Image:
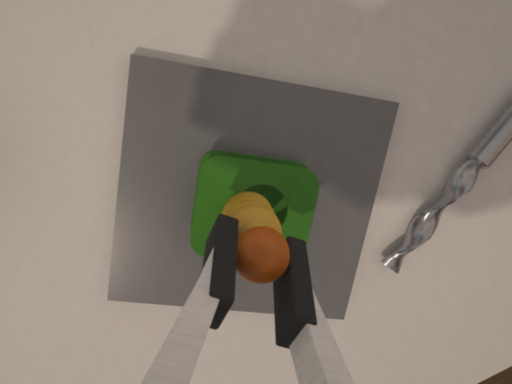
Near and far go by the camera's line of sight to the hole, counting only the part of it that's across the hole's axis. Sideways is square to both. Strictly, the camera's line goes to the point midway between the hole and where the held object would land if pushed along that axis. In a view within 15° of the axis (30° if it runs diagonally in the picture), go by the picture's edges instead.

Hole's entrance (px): (261, 210)
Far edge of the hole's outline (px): (270, 233)
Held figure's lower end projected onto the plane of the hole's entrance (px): (247, 215)
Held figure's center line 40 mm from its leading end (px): (263, 260)
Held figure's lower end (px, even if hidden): (247, 215)
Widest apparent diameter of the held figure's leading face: 48 px
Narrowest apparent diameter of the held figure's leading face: 45 px
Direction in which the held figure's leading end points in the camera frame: [-0.14, -0.28, 0.95]
